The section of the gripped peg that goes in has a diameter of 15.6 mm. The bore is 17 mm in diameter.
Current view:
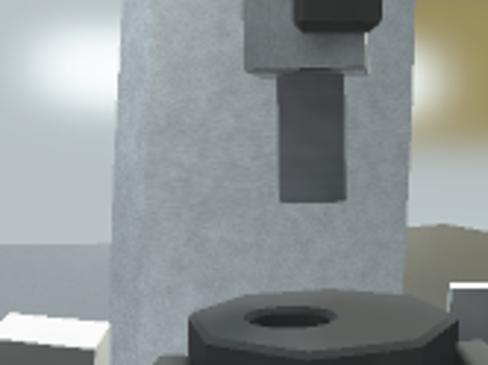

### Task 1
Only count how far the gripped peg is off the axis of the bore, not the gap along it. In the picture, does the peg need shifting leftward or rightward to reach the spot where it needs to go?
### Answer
It needs shifting leftward.

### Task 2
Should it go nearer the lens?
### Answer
Yes

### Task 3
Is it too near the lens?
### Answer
No
